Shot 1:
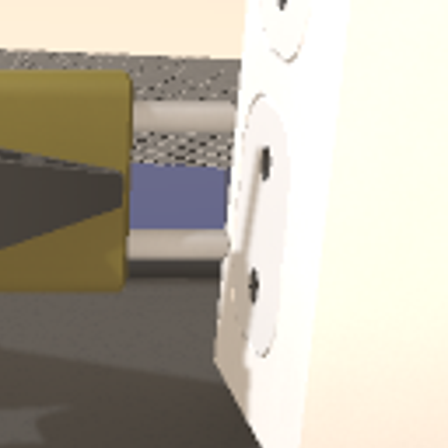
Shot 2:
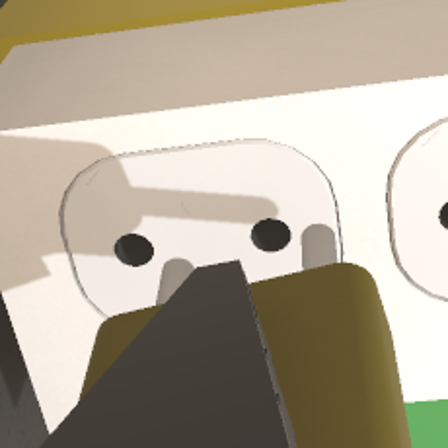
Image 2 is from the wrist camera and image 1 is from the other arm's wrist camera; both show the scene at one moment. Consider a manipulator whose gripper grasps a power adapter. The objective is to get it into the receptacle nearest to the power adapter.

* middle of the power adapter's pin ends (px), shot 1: (230, 181)
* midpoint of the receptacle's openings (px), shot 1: (259, 225)
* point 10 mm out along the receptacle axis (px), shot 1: (191, 225)
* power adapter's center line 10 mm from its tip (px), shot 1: (162, 180)
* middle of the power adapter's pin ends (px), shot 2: (247, 252)
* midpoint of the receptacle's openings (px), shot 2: (201, 242)
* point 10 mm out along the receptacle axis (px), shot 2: (195, 289)
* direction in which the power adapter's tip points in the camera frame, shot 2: [0.04, -0.44, 0.90]
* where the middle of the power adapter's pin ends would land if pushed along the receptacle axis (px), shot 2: (248, 232)
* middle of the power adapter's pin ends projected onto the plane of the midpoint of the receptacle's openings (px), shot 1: (262, 181)
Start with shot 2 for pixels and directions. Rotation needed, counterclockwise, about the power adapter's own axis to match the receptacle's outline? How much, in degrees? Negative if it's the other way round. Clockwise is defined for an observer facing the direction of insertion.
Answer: -9
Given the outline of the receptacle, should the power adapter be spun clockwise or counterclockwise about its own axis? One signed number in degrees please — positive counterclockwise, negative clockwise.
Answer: -9
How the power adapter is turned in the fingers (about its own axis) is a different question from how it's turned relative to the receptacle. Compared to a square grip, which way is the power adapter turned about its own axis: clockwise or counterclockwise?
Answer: counterclockwise
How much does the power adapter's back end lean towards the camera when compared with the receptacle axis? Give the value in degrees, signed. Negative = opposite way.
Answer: 0
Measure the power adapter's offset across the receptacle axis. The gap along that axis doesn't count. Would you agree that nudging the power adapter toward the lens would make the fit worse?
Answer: Yes
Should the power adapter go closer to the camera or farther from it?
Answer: Farther
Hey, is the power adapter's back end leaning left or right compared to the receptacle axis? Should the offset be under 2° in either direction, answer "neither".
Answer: neither
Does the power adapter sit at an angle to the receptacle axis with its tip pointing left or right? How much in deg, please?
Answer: 0°
